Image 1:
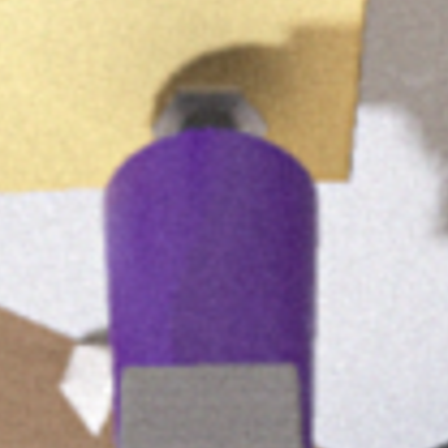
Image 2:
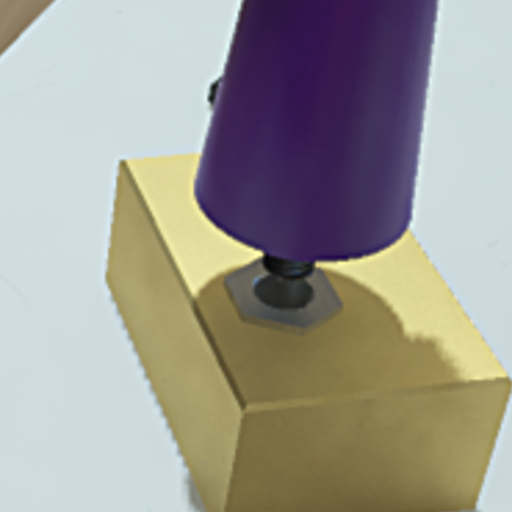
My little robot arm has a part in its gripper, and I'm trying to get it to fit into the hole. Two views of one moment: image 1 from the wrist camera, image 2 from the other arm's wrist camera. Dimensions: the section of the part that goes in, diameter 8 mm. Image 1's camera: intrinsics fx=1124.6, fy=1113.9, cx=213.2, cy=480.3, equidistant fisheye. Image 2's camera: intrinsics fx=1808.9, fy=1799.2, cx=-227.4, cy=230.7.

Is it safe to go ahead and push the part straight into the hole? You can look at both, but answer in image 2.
Yes. It's lined up and straight, so guide it straight in.

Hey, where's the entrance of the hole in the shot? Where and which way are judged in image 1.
[209, 130]

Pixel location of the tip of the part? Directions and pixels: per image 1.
[209, 150]

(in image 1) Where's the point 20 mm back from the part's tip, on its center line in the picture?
[211, 245]

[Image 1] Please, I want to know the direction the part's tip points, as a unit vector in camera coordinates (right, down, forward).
[-0.01, -0.85, 0.52]

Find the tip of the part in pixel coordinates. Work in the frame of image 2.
[287, 266]

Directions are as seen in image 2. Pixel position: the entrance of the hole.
[283, 290]

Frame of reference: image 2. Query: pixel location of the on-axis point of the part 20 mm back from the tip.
[309, 158]

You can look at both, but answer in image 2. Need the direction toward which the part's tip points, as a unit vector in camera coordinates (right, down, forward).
[0.02, 0.79, 0.61]

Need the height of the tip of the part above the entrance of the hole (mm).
4.8

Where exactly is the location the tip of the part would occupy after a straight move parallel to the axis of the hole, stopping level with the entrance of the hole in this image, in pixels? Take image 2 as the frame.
[283, 290]

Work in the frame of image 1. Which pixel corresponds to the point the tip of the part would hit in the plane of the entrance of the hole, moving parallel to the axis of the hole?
[209, 130]
